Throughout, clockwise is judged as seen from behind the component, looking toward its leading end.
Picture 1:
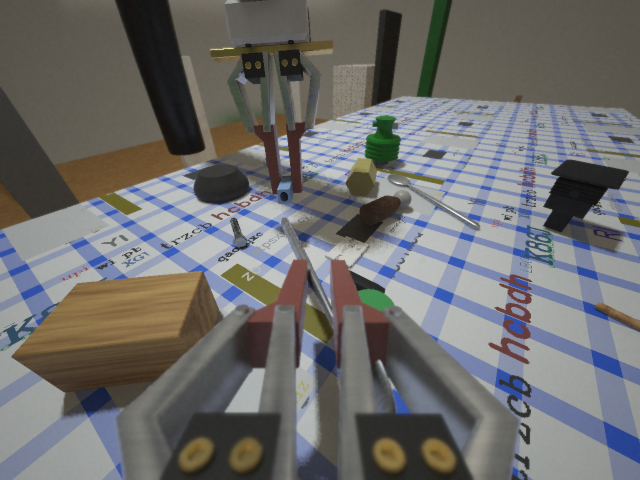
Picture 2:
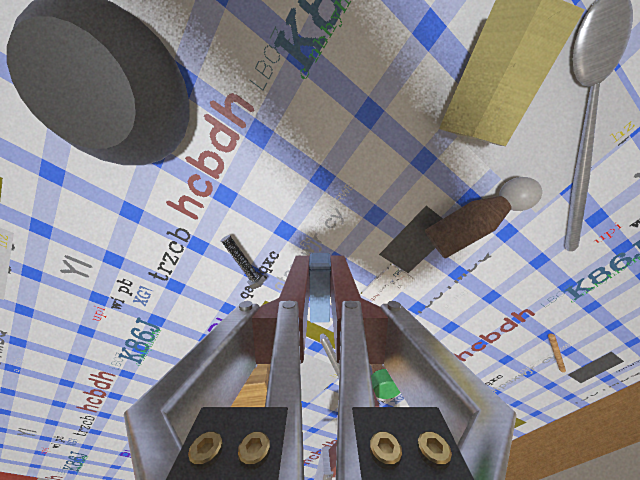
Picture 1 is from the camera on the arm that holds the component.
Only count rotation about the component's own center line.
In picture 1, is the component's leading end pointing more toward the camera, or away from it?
Away
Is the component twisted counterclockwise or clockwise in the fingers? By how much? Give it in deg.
18° clockwise
